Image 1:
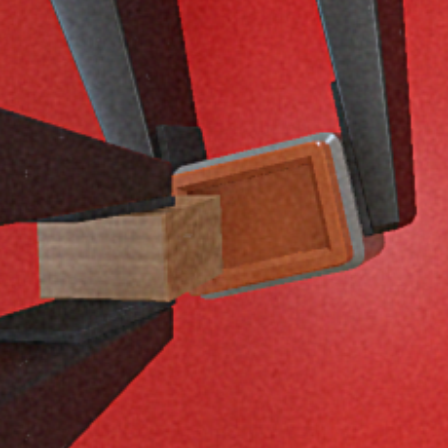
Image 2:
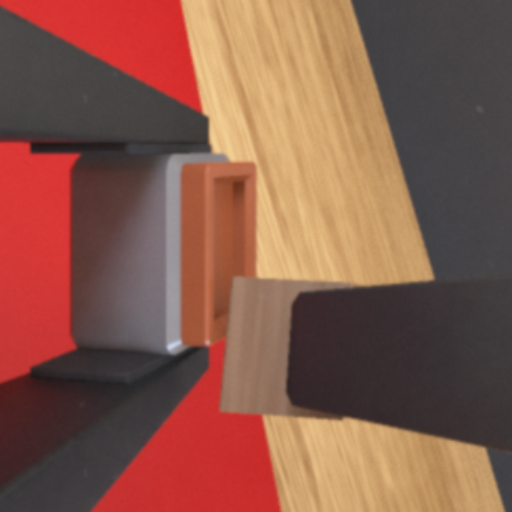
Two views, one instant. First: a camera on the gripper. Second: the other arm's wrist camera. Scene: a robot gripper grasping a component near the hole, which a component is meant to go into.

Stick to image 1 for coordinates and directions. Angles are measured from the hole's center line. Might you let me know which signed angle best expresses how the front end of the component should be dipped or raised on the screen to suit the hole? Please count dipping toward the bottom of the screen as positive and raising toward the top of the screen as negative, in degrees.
+3.4°
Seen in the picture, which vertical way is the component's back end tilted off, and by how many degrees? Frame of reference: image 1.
Down, 3.4°
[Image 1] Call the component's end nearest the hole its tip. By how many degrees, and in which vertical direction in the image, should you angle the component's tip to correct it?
3.4° down
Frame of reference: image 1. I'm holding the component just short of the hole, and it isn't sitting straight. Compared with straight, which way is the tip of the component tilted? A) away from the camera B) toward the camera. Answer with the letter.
B
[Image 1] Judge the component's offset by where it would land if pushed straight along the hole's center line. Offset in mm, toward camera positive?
-15.6 mm
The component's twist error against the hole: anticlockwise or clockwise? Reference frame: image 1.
The twist error is clockwise.
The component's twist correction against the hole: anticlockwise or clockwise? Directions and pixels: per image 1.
The twist correction is anticlockwise.
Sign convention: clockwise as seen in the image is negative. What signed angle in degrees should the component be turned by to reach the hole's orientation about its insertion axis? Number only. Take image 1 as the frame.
12.2
